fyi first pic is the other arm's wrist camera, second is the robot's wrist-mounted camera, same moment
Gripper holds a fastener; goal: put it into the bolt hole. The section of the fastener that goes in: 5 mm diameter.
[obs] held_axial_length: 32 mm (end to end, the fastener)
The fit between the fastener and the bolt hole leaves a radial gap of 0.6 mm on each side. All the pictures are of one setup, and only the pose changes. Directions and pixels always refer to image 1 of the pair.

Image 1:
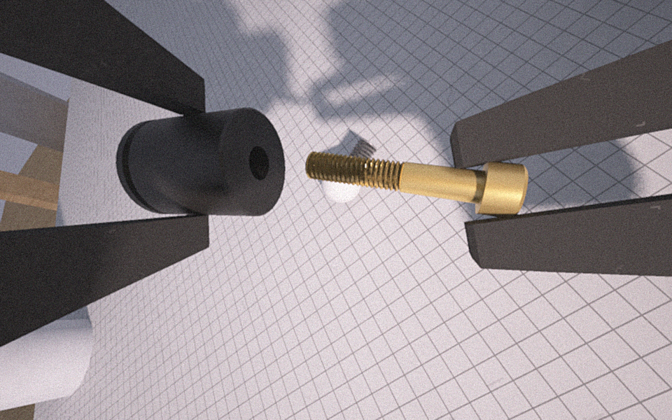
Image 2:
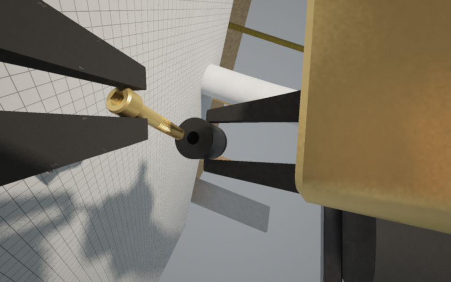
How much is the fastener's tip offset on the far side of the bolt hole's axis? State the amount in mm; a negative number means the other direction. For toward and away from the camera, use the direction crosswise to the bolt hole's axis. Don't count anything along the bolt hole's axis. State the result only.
1.6
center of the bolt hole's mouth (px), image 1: (259, 163)
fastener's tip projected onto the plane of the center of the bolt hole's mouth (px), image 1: (264, 167)
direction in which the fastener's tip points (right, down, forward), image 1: [-0.93, -0.17, 0.33]
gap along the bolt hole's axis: 9.5 mm

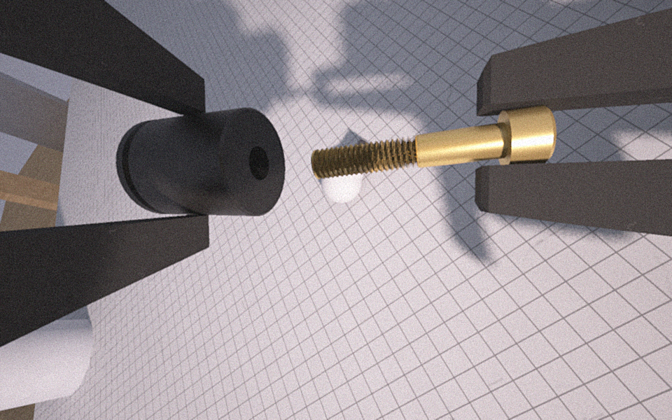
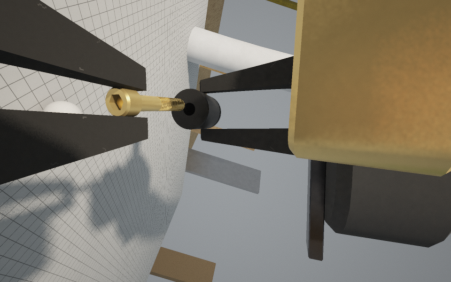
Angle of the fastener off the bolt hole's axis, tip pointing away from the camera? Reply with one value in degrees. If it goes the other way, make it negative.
-3
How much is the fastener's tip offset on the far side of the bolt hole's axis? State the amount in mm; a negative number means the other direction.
-1.0
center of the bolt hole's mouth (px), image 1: (259, 163)
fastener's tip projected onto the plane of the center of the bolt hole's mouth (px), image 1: (256, 167)
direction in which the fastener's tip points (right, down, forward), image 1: [-0.95, 0.07, 0.30]
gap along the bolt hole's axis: 11.7 mm

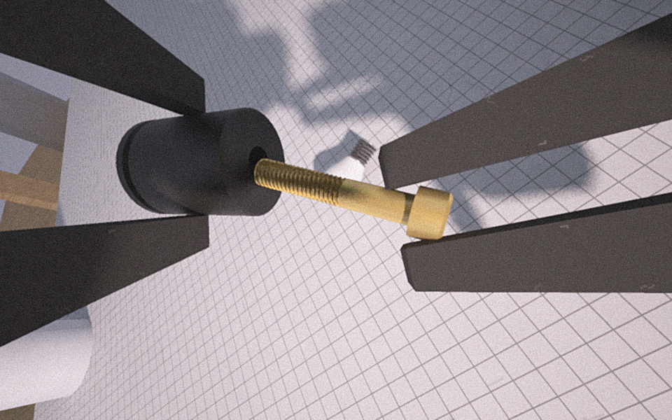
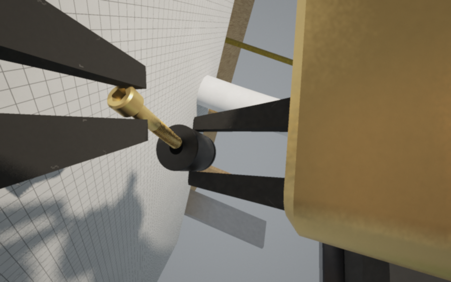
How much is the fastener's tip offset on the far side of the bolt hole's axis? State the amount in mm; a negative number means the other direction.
-0.6
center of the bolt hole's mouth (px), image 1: (259, 163)
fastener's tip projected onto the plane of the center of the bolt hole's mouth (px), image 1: (258, 171)
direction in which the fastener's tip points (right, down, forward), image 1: [-0.91, -0.26, 0.33]
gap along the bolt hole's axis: 0.7 mm

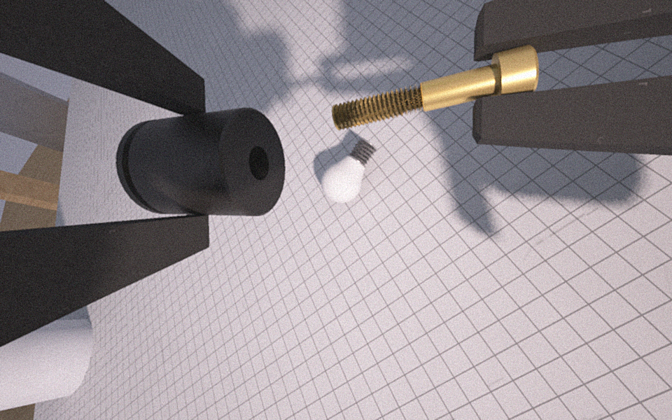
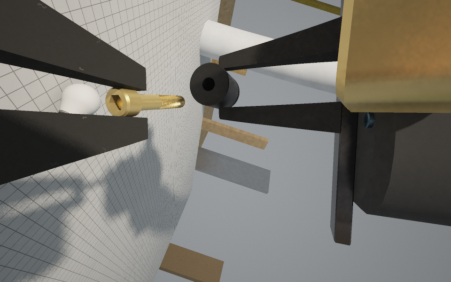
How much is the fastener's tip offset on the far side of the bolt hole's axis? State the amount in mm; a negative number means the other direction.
9.7
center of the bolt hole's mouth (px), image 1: (259, 163)
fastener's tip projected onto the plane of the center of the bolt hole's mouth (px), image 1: (281, 123)
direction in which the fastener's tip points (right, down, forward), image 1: [-0.93, 0.11, 0.34]
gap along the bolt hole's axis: 12.0 mm

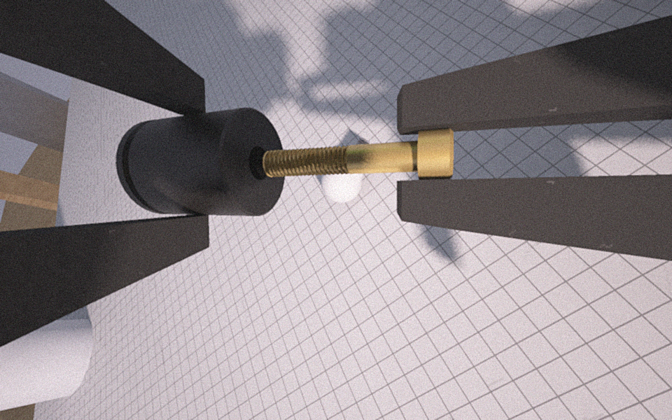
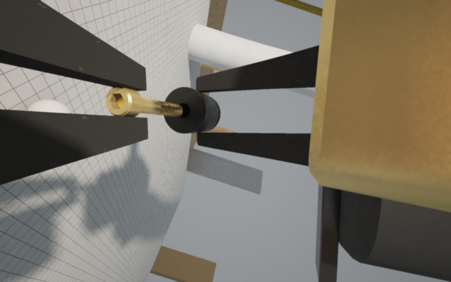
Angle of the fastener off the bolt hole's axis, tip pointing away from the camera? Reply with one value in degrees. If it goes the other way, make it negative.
1
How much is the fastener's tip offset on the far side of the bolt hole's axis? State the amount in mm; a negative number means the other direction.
2.4
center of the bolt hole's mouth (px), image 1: (259, 163)
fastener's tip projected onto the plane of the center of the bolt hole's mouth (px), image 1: (266, 164)
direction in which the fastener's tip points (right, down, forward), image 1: [-0.94, -0.01, 0.35]
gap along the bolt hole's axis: 0.5 mm
